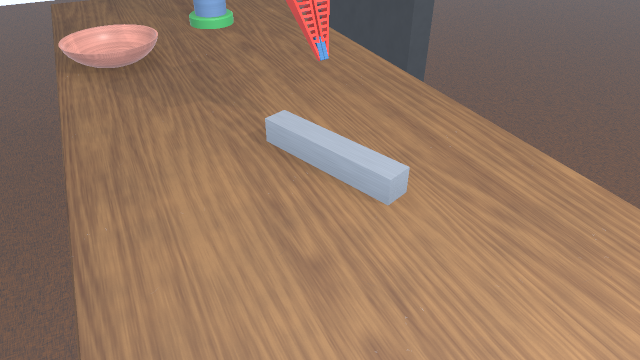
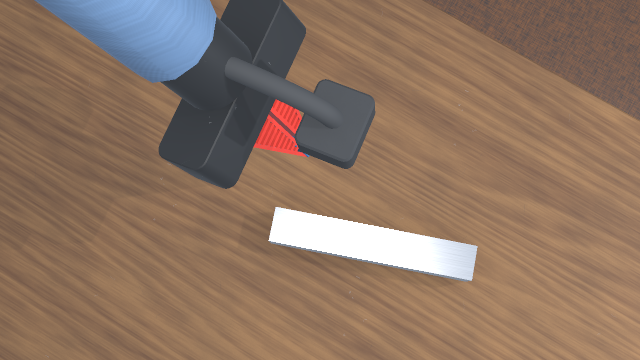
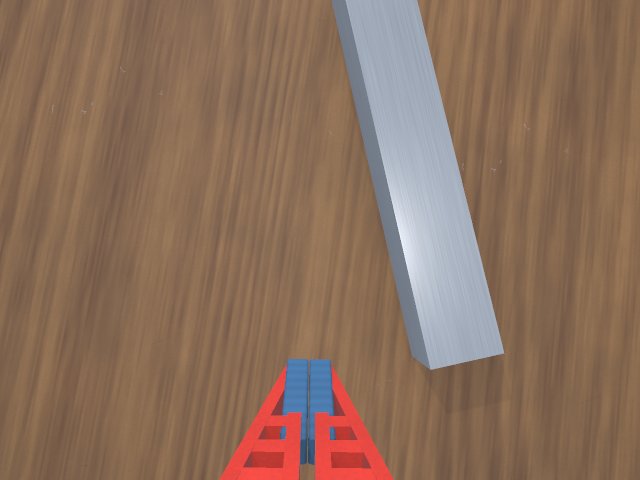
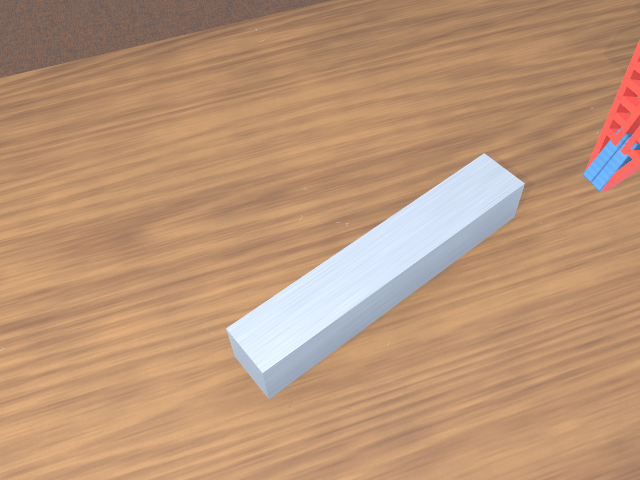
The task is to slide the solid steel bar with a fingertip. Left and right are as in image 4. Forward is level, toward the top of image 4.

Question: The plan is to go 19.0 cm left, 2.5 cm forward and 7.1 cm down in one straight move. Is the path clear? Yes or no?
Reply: Yes
